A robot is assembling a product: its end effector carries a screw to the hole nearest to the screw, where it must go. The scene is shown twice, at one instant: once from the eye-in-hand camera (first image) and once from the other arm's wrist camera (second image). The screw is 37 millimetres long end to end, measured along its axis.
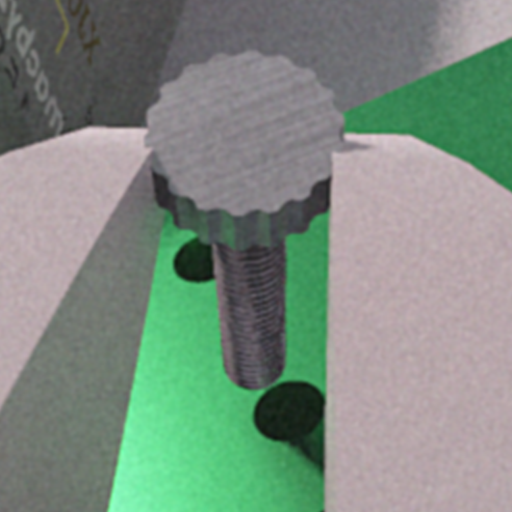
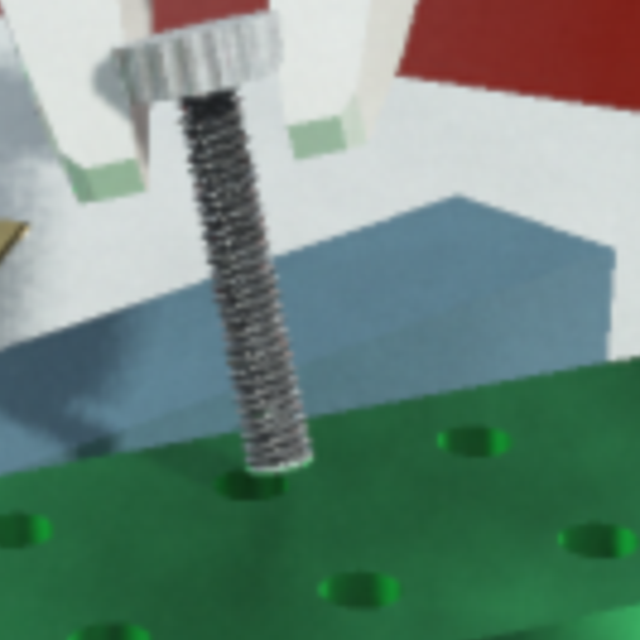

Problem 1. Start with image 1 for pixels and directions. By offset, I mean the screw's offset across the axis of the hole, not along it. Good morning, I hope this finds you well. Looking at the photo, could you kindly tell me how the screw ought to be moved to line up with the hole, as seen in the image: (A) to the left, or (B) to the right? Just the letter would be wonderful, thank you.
B
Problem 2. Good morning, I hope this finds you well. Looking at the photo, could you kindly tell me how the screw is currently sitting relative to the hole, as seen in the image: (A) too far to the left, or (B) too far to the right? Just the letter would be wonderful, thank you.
A
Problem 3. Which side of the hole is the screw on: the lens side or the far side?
the far side
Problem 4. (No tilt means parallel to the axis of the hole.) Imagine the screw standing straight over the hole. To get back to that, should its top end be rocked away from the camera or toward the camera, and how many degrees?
Away from the camera, 15.9 degrees.
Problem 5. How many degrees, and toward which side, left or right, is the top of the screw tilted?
7.4 degrees, right
